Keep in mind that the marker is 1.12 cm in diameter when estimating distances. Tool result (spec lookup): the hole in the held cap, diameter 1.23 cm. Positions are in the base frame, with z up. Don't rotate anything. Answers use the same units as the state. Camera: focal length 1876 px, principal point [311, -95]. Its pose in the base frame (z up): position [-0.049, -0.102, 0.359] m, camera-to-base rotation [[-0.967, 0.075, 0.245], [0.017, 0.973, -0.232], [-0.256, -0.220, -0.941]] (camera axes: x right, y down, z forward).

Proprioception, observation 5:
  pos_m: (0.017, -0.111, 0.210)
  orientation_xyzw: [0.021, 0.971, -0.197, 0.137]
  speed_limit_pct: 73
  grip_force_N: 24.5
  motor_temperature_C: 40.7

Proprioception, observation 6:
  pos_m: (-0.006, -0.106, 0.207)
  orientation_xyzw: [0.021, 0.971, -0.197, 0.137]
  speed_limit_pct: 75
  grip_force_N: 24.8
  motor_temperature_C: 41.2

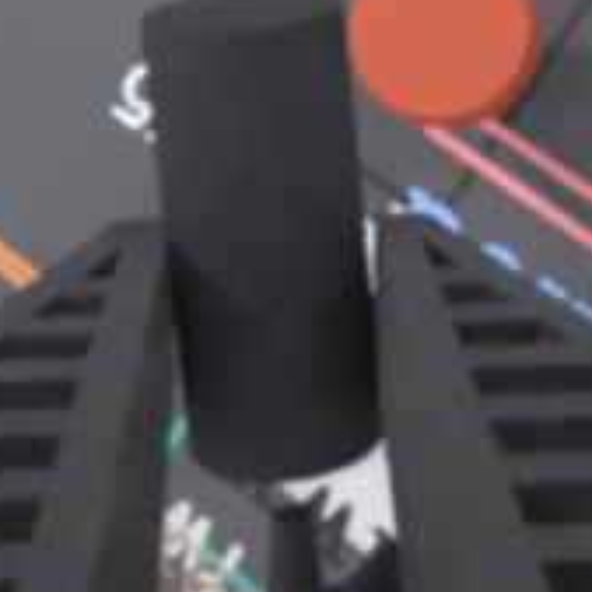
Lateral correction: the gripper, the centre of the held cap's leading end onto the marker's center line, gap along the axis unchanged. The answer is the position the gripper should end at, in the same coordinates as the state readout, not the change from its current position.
(-0.005, -0.107, 0.205)
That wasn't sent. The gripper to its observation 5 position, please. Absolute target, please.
(0.017, -0.111, 0.210)
